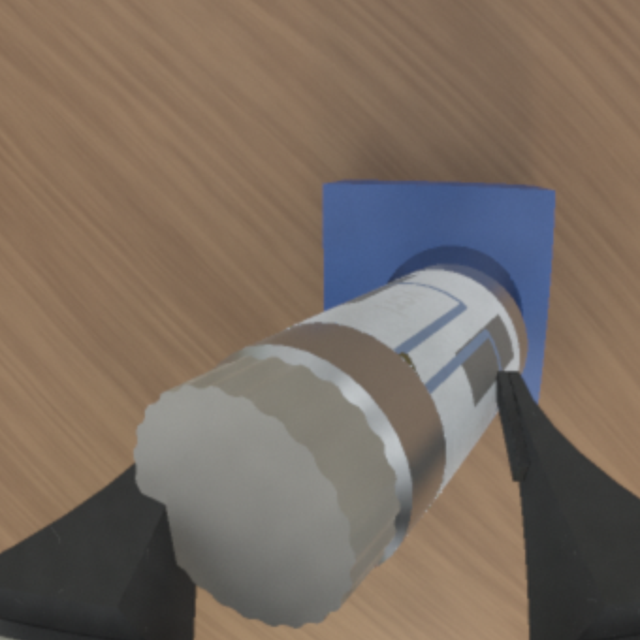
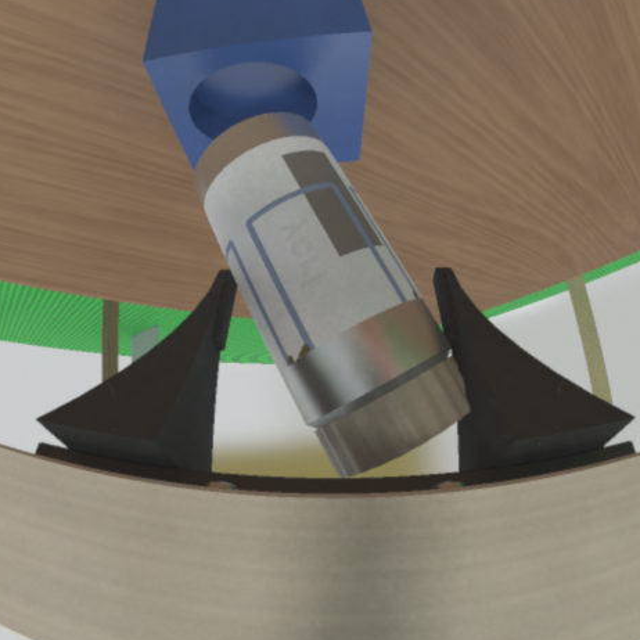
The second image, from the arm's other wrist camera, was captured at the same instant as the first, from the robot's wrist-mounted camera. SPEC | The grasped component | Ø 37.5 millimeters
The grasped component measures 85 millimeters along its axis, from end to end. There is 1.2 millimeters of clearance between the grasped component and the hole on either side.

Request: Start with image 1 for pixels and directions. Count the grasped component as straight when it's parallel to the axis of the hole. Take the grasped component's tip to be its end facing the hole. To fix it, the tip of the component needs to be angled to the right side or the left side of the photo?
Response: It needs to be angled to the left side.
